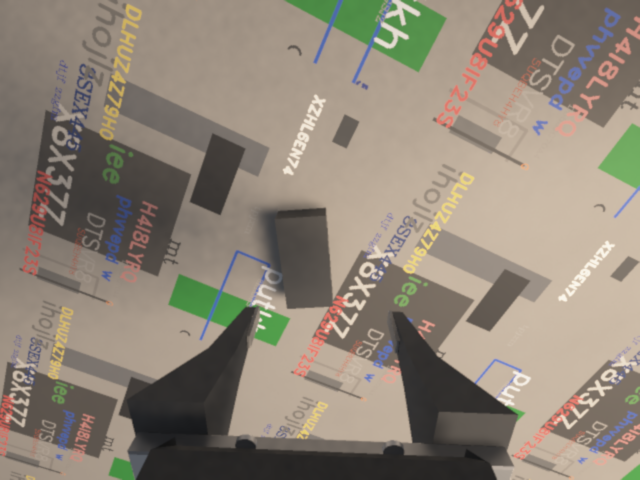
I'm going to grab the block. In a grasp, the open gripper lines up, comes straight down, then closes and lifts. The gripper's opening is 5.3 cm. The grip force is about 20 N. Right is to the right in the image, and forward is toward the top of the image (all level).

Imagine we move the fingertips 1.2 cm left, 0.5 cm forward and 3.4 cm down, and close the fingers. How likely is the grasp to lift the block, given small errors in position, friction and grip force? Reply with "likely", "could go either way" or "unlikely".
unlikely
